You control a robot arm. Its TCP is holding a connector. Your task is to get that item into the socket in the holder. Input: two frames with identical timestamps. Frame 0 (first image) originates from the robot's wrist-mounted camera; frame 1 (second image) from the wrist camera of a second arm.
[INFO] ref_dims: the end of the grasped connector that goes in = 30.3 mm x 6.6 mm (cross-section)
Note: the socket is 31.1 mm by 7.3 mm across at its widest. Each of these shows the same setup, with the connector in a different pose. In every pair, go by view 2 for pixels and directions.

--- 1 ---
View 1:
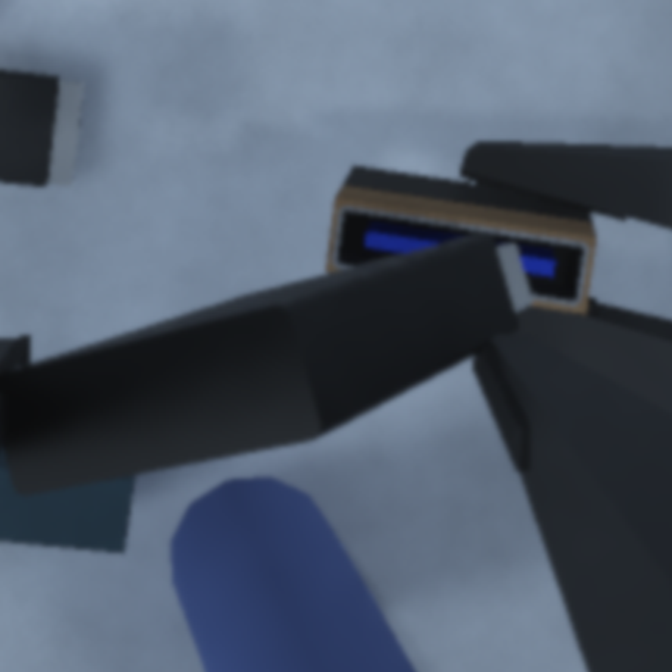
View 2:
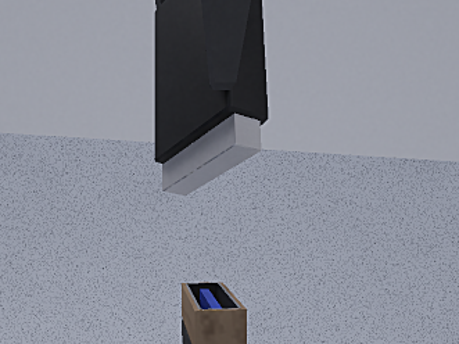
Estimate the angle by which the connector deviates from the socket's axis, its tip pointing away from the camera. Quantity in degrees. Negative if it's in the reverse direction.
-22
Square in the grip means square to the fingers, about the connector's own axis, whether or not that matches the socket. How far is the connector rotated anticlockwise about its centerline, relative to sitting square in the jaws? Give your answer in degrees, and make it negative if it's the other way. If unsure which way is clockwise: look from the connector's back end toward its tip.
18
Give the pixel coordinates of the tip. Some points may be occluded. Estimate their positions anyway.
(208, 172)
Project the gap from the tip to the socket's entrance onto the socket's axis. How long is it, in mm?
26.3 mm

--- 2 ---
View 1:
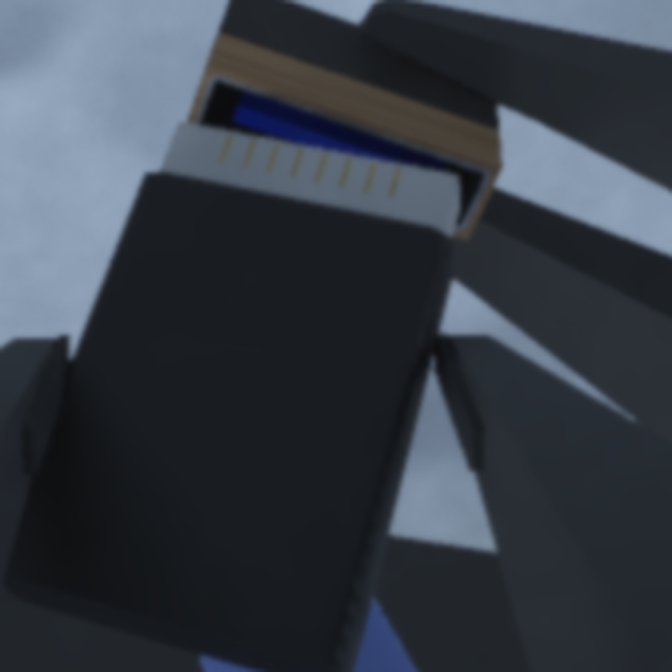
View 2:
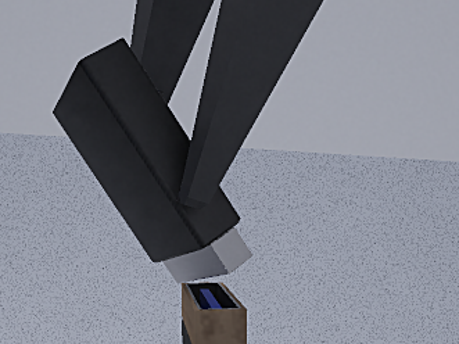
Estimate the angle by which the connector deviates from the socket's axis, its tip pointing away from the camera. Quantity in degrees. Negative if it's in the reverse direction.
3
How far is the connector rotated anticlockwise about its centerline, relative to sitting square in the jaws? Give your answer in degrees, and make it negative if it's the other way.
8
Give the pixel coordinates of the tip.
(212, 271)
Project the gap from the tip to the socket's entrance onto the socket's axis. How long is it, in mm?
4.8 mm

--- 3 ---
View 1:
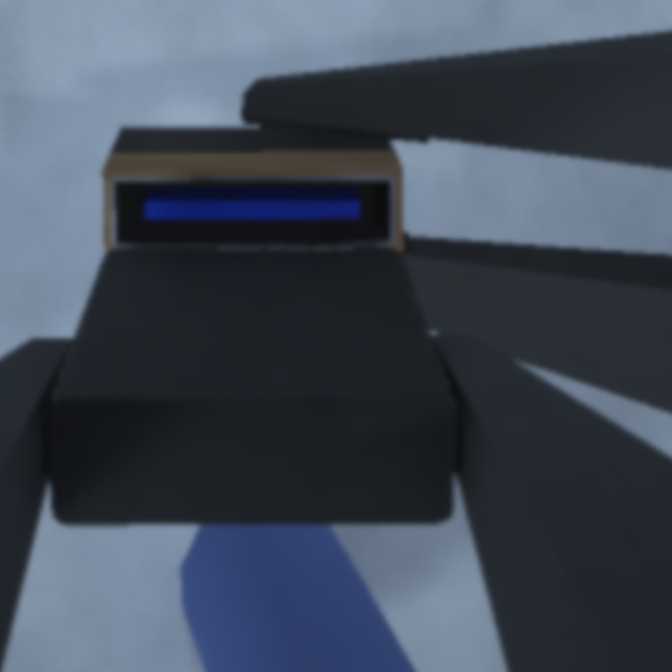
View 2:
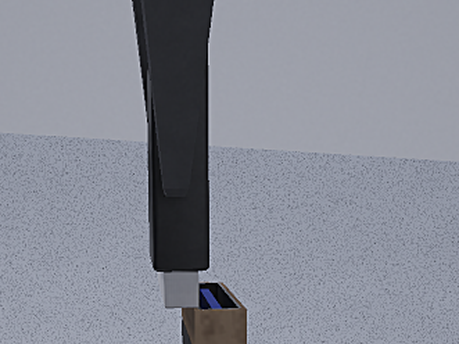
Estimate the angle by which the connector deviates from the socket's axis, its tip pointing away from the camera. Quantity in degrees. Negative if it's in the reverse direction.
0
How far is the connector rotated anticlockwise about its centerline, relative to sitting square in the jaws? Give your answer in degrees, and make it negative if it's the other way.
0
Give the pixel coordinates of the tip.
(176, 294)
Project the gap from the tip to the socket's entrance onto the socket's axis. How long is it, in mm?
0.2 mm
